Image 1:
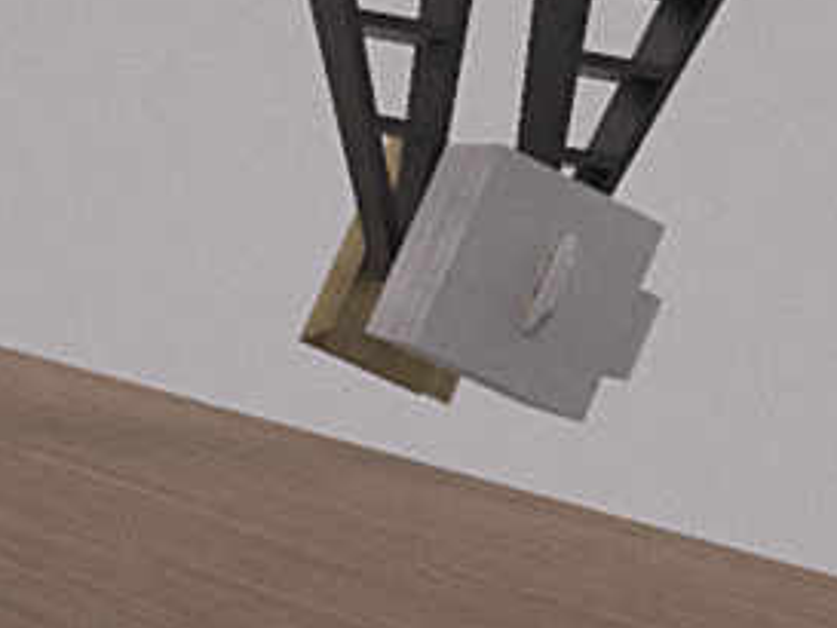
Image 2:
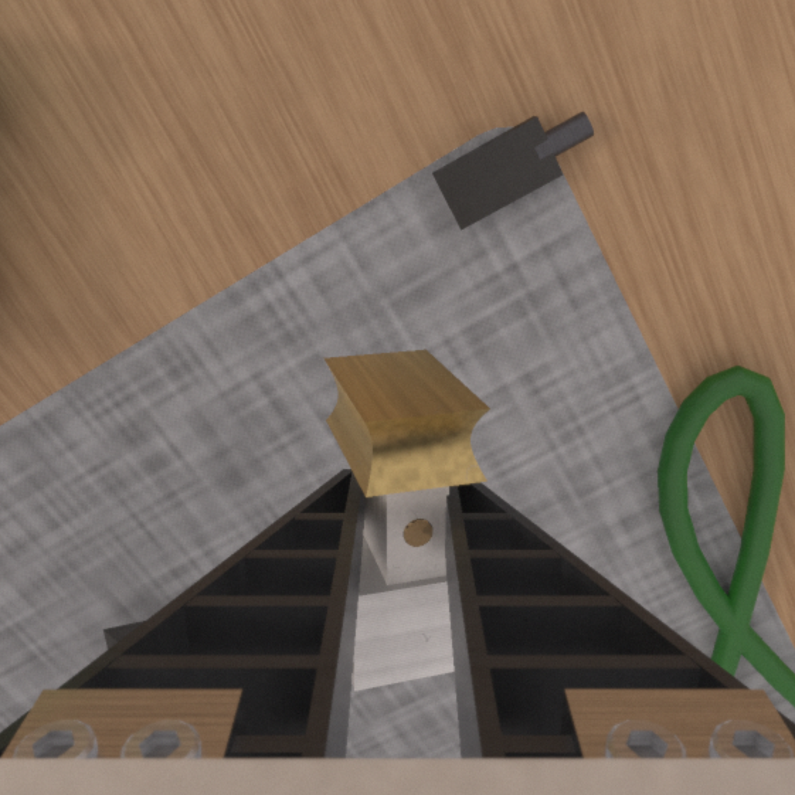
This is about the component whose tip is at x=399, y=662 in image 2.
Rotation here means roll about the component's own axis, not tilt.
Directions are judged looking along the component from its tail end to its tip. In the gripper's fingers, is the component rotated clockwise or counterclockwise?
counterclockwise
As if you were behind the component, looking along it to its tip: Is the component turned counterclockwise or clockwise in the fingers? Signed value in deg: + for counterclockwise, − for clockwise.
16.1
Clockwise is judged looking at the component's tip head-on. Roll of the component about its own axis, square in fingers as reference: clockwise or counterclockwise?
clockwise
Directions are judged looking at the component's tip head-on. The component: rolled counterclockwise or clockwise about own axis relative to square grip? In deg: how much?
16.1 deg clockwise
